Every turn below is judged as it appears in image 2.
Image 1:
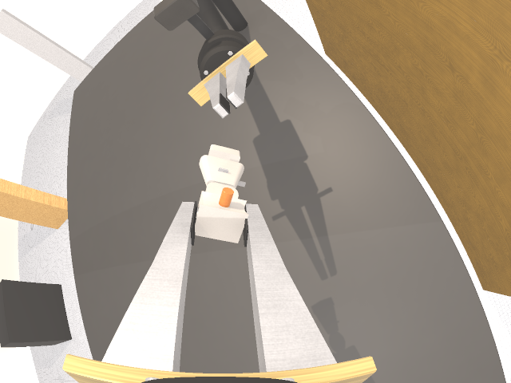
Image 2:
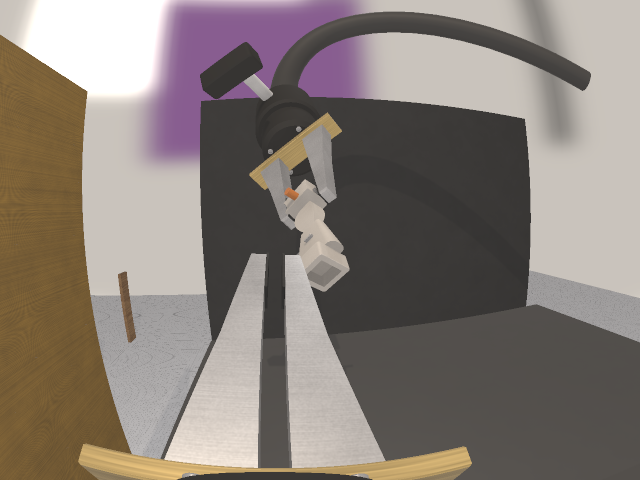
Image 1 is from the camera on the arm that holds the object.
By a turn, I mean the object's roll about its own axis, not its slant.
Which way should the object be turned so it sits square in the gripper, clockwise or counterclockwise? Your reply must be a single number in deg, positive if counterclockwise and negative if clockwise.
-12
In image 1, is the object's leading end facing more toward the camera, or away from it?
away
